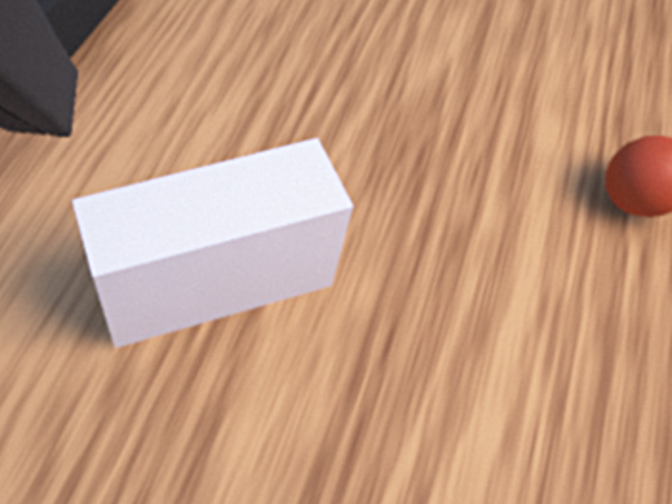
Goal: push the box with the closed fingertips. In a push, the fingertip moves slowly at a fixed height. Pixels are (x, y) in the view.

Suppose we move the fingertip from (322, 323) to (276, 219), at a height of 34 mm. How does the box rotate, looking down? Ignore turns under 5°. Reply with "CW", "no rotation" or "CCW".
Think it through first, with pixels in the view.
In the view, it goes mostly up.
The center of mass is at (213, 246). Projected to the push's height, it's at (212, 239).
The push's line passes right of the center of mass.
Pushing up, right of the center of mass, turns it counterclockwise.
Answer: CCW
